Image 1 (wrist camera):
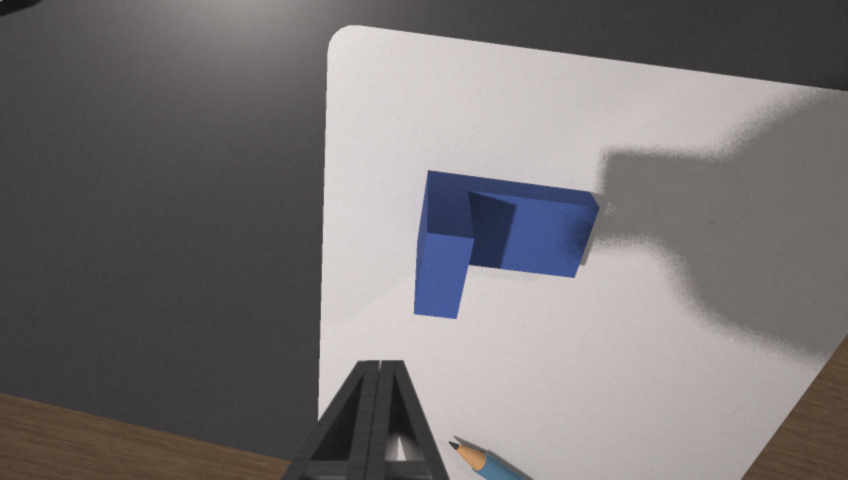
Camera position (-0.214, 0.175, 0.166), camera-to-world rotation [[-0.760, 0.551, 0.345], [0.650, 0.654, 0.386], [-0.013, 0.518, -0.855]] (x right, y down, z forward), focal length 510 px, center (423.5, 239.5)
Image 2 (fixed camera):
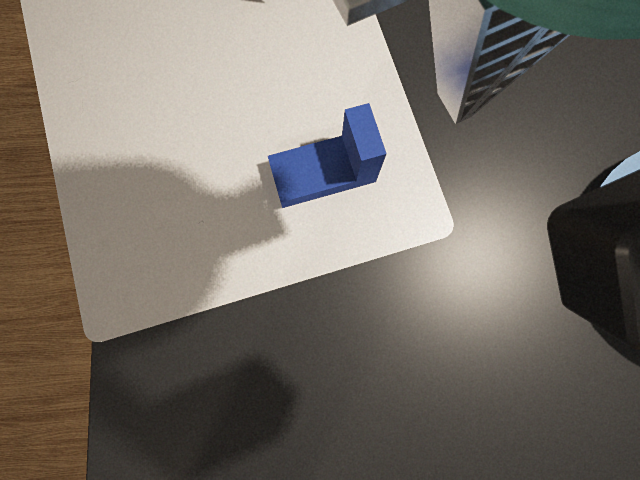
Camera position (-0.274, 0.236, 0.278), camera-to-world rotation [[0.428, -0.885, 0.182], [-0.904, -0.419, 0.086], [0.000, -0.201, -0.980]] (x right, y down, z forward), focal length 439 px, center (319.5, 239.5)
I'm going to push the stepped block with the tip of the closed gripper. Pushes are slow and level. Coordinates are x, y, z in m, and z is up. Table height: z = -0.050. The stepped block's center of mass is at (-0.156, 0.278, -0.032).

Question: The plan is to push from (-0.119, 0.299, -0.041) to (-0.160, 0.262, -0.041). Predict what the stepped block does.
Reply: It slides, and turns clockwise by about 45° (seen from above).

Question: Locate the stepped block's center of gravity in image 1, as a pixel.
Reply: (482, 233)
